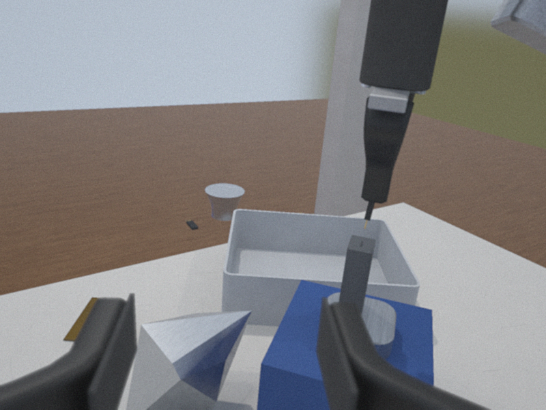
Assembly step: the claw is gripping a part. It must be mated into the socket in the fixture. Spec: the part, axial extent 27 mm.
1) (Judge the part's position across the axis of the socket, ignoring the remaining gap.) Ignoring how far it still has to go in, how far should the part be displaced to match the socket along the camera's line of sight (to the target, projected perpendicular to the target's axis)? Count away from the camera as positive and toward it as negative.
+3.2 mm

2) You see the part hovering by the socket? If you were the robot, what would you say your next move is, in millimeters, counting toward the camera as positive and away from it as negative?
-3.2 mm

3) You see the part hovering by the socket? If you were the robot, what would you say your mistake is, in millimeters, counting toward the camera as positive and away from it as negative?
+3.2 mm

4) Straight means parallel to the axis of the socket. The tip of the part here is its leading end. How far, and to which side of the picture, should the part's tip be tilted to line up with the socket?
5° to the right

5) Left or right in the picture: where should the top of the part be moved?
Left
